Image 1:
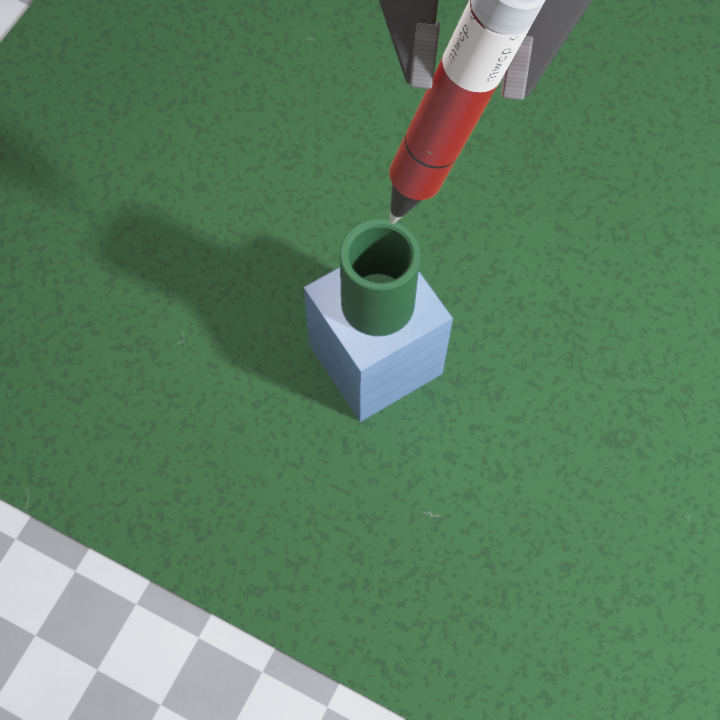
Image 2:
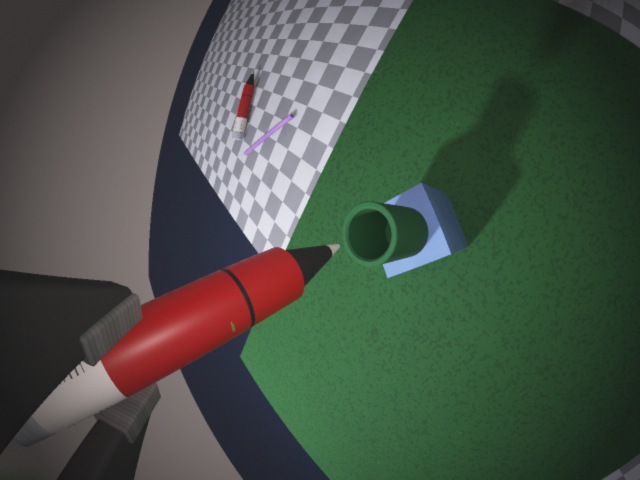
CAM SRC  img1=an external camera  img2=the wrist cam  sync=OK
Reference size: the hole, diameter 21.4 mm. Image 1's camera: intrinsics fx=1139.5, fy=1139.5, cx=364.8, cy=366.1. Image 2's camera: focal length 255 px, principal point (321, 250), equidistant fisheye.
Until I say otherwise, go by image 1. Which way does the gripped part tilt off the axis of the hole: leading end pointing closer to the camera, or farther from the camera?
closer
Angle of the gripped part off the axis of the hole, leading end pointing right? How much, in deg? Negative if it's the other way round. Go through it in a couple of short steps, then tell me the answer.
Leading end at (392, 221)
50 mm back along its center line: (440, 128)
If it were straight, that would be at (397, 131)
The difference has a component of 42.5 px right
At about 3.53 px/mm, that's 42.5 / 3.53 = 12.0 mm
Its rear end leans asin(12.0 / 50) = 14° that way, so its leading end points left
So: -14
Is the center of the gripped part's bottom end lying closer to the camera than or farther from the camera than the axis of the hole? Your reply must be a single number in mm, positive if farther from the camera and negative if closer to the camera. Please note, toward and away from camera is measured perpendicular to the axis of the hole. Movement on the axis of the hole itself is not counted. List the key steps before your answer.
Image 1: leading end at (392, 221), hole at (380, 253)
Image 2: leading end at (338, 246), hole at (367, 234)
Let g be the gap along the axis, d the offset away from image 1's camera, and s the offset to the right in image 1
s ≈ 3.5 mm
In image 1 it looks 10.5 mm out along the axis: 0.48 g + 0.88 d - 0.01 s = 10.5
In image 2 it looks 10.6 mm out along the axis: 0.54 g - 0.81 d + 0.22 s = 10.6
Solving: g = 19.9 mm, d = 1.1 mm
So: 1.1
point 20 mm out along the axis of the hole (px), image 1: (381, 223)
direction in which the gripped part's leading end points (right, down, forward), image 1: [-0.25, 0.41, 0.87]
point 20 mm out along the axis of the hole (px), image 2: (337, 235)
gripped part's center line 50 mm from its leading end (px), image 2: (209, 312)
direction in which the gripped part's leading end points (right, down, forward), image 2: [0.65, -0.32, 0.69]
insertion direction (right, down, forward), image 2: [0.68, -0.08, 0.73]
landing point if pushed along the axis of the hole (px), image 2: (368, 242)
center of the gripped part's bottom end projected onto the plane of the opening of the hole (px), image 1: (390, 251)
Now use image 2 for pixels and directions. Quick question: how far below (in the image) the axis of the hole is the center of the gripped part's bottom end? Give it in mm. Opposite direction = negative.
3.6
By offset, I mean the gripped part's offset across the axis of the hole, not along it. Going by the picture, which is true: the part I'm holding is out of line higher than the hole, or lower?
lower
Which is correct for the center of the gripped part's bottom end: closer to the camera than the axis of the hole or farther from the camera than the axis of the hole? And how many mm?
closer, 0.1 mm
